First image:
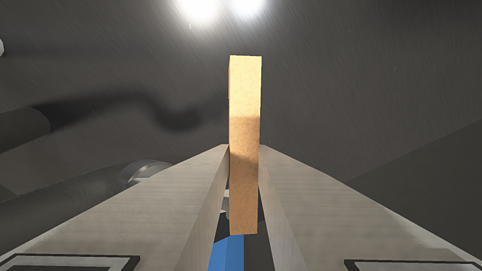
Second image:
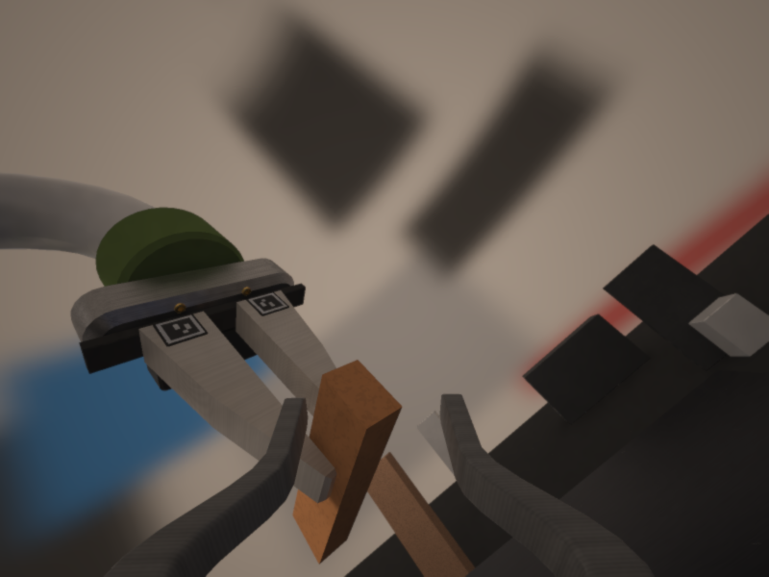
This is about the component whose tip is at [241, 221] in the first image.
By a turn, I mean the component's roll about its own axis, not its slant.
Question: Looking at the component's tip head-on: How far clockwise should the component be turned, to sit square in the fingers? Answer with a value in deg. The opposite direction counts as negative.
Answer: -6

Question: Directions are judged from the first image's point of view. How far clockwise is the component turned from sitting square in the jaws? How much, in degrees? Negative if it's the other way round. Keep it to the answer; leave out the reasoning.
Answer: -6

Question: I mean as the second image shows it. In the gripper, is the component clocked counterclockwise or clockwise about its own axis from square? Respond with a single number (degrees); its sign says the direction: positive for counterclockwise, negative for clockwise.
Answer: -6
